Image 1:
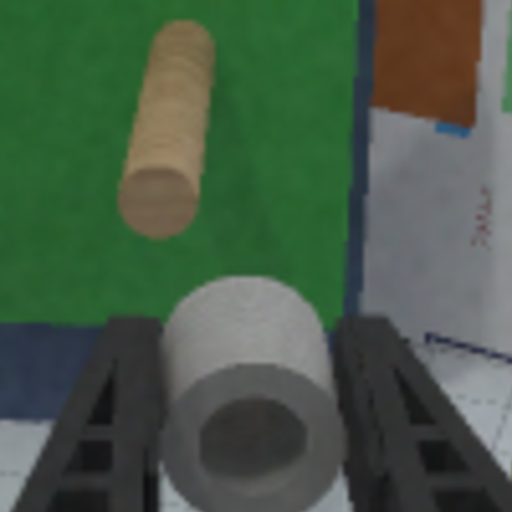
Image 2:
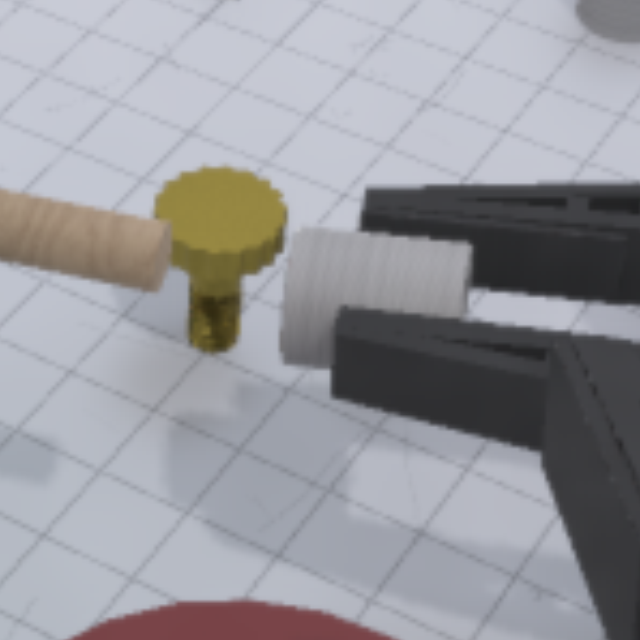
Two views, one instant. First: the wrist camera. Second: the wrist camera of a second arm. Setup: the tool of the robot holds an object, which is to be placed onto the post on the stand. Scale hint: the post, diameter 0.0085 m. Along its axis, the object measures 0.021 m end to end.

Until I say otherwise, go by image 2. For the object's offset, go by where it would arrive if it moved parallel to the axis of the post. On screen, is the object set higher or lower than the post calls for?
lower
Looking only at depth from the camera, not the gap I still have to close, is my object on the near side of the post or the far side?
It's on the far side.
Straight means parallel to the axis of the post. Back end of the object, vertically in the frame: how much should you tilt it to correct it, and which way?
5°, down
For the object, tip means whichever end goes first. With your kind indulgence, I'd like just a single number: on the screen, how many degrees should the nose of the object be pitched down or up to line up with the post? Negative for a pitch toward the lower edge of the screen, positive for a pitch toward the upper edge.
+5°
